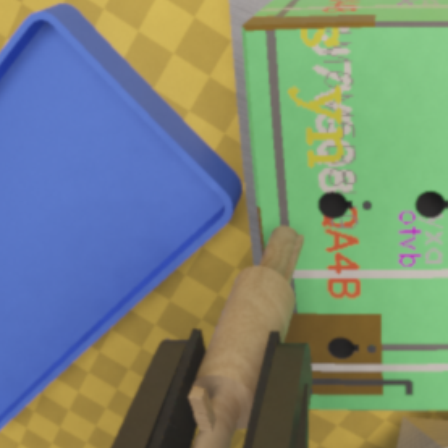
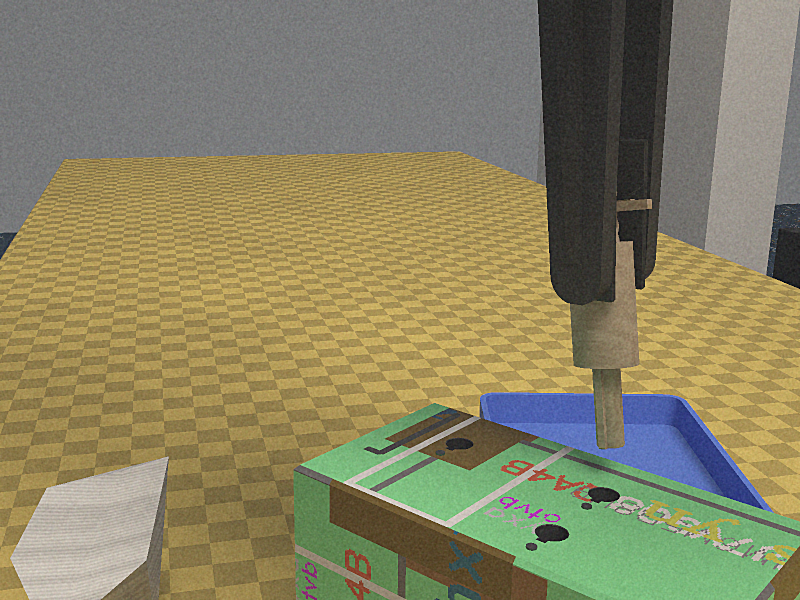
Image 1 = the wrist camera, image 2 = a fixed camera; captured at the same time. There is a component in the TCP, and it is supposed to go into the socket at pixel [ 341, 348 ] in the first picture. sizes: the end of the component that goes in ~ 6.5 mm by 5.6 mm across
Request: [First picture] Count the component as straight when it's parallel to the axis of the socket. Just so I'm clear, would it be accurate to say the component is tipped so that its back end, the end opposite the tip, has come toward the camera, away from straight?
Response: No

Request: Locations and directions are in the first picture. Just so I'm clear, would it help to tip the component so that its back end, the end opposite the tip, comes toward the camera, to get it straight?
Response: Yes

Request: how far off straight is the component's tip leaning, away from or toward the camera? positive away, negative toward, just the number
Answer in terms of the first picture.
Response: -13°

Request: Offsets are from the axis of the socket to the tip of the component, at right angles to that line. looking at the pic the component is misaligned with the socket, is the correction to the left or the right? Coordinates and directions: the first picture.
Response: to the right

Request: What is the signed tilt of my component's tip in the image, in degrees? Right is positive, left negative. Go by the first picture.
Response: 3°

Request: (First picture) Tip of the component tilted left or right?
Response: Right

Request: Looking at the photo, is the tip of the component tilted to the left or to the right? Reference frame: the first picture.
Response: To the right.

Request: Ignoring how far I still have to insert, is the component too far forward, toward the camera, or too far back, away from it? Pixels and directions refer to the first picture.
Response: It's too far forward.

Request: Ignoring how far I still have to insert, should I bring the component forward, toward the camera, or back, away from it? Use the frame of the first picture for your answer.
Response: I should bring it back.

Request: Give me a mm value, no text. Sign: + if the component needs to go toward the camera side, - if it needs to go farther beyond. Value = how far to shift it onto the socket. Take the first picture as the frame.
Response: -28.1
